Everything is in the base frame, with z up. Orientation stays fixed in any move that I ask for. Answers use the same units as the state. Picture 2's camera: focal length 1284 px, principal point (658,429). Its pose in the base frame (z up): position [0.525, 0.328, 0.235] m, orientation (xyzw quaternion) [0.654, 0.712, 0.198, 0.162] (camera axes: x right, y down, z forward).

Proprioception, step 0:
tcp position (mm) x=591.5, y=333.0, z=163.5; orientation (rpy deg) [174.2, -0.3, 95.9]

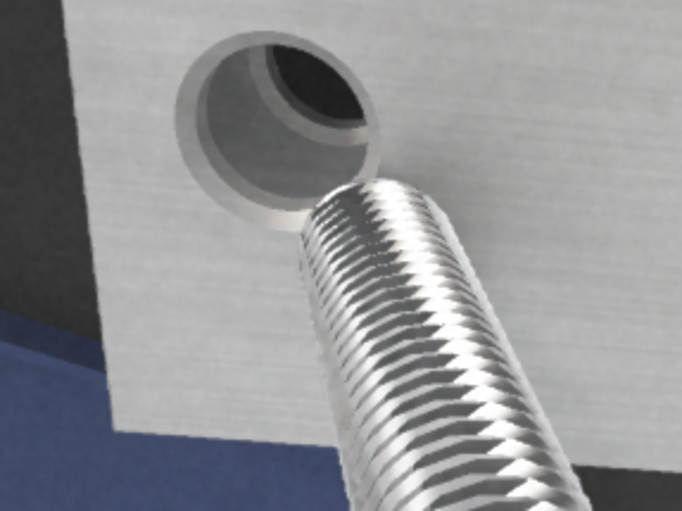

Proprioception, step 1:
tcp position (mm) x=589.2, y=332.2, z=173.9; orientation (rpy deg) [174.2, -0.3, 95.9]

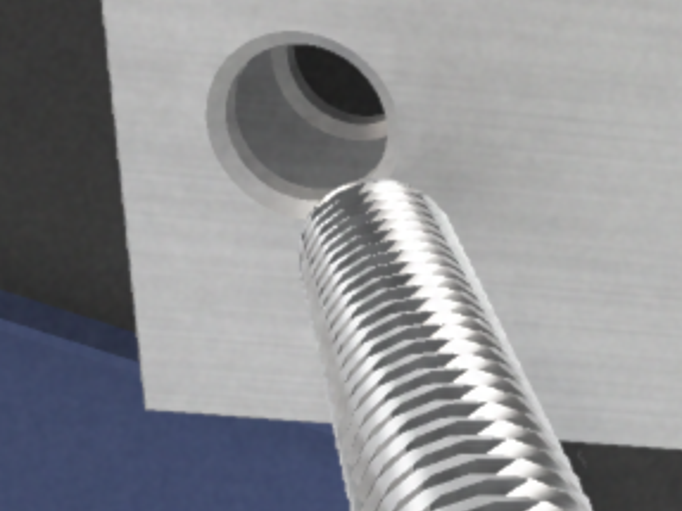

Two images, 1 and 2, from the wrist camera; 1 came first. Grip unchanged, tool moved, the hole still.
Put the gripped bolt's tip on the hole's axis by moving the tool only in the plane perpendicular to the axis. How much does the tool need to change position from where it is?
x=-10.8, y=-11.4, z=0.0
